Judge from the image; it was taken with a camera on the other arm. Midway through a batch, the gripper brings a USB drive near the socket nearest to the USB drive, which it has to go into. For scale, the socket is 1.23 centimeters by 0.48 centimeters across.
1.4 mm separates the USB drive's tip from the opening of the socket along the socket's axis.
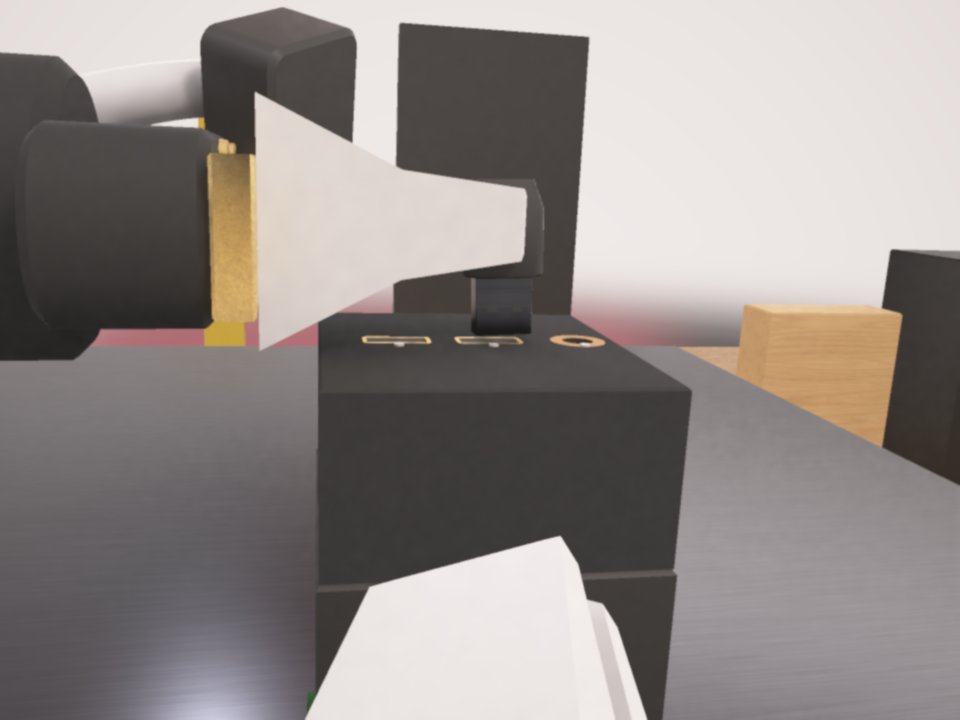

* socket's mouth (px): [488, 340]
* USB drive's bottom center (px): [501, 333]
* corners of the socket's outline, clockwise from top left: [457, 338], [515, 338], [520, 343], [461, 342]
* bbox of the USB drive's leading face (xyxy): [470, 330, 531, 336]
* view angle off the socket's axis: 79°
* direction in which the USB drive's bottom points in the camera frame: [-0.01, 0.98, 0.21]
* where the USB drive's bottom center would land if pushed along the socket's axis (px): [500, 340]
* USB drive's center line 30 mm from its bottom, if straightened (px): [508, 187]
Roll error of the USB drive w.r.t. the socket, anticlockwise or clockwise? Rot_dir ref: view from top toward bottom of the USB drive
anticlockwise
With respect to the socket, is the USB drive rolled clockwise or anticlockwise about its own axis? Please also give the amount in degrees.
anticlockwise, 3°
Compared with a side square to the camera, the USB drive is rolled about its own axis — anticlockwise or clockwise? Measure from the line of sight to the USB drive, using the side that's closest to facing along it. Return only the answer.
anticlockwise
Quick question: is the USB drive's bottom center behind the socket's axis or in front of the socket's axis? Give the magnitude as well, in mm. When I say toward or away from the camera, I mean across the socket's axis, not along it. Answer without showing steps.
behind, 1.0 mm
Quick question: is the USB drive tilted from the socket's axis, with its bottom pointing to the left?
no
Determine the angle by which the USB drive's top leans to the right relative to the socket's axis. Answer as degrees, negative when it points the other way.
-2
